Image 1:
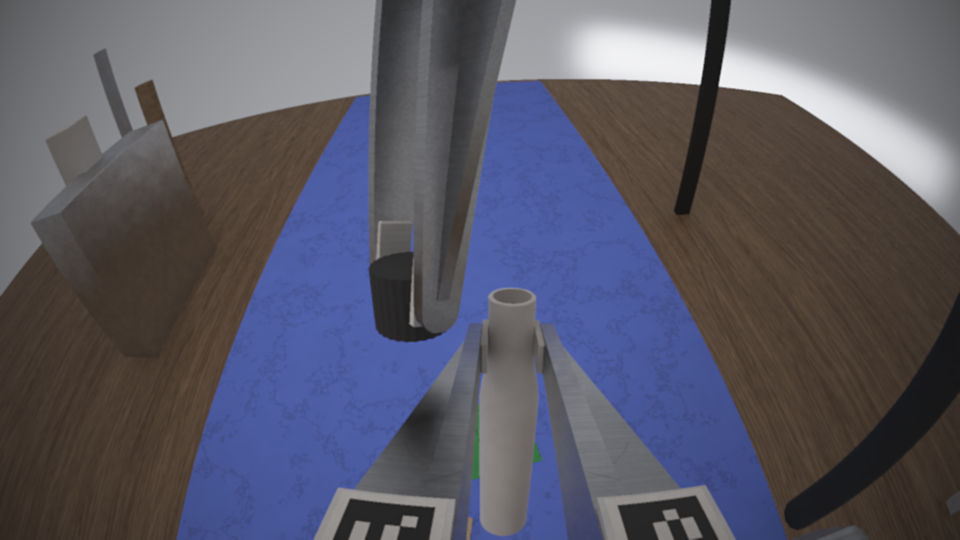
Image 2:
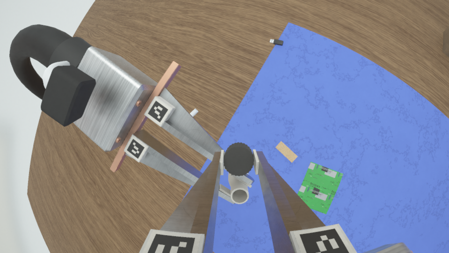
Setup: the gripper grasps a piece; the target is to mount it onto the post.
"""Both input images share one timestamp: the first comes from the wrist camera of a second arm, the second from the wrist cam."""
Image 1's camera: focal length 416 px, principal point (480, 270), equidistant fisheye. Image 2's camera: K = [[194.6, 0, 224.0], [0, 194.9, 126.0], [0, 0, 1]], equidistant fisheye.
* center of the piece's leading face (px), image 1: (413, 322)
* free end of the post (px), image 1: (512, 296)
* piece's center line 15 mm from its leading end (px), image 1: (409, 270)
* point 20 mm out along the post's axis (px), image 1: (513, 233)
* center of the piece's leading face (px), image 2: (238, 155)
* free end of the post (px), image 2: (239, 196)
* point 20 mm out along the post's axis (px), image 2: (240, 208)
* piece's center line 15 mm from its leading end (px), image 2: (238, 160)
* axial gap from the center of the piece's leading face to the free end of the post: 0.6 mm
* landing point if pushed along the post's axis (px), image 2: (238, 155)
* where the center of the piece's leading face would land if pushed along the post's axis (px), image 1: (413, 324)
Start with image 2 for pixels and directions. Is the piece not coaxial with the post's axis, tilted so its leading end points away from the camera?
yes
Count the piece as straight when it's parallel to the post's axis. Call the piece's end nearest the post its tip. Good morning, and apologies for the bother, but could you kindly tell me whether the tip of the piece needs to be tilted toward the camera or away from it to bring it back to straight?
Toward
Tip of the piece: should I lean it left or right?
Left.
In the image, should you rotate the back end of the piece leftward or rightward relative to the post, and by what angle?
Rightward, 2°
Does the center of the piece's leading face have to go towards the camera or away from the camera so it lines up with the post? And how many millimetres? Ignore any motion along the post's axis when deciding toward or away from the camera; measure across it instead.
away, 34.5 mm
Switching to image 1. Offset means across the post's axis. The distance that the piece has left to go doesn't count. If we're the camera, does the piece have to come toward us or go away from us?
away from us
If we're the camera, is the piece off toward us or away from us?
toward us
